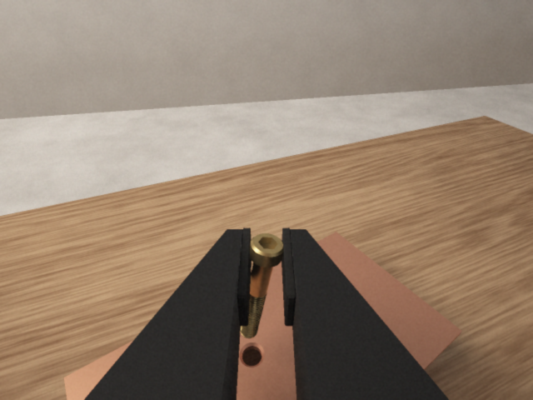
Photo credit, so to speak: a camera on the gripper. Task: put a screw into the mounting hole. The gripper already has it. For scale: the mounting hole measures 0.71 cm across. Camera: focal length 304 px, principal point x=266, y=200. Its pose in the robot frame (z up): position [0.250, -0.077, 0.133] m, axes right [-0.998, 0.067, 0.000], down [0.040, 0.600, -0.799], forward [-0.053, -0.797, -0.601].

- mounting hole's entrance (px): x=251, y=354
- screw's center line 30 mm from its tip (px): x=262, y=266
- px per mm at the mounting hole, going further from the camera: 2.8
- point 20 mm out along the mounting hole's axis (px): x=250, y=323
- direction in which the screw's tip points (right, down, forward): [-0.16, 0.83, 0.53]
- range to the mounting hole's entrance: 12.2 cm
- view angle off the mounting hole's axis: 26°
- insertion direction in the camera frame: [0.00, 0.80, 0.60]
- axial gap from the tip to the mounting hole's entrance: 13 mm
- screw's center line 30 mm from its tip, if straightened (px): x=244, y=271
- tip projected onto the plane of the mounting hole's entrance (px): x=249, y=350
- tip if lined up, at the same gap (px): x=250, y=334
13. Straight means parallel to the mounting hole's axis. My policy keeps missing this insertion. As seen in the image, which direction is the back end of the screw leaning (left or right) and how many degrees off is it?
Right, 10 degrees
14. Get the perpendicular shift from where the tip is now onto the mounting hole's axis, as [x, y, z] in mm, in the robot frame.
[-0.7, 1.4, 0.0]
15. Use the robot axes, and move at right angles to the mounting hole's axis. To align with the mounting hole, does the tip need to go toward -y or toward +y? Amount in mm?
+y, 1 mm
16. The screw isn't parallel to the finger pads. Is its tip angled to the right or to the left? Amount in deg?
left, 9°
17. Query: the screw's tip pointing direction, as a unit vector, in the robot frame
[0.17, 0.06, -0.98]
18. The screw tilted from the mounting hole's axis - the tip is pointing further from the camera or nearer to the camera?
nearer
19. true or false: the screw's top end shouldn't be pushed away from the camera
true
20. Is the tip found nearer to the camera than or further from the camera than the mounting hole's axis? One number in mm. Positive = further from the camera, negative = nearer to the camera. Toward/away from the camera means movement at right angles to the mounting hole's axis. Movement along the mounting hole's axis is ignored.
1
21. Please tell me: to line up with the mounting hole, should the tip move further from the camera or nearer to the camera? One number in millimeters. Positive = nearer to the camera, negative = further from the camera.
1
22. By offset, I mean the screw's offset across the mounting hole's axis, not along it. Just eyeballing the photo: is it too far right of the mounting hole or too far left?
It's too far left.
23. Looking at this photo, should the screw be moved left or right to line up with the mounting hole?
It should be moved right.
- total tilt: 10°
